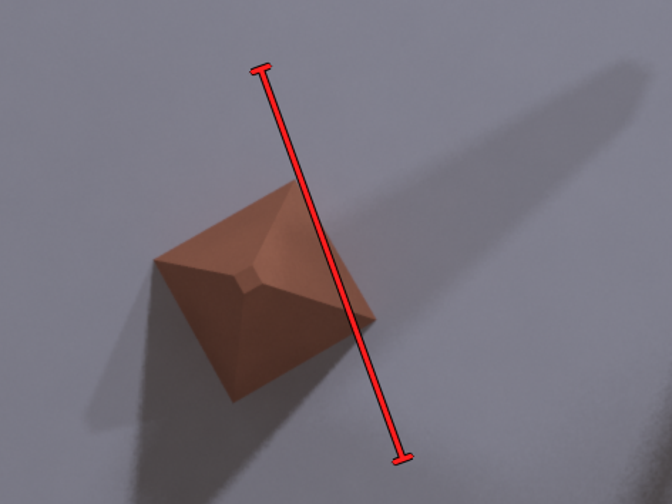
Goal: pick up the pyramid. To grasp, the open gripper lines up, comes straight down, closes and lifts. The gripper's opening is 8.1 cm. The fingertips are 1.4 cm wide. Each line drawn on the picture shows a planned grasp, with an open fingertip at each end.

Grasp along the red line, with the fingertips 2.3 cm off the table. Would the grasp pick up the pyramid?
No
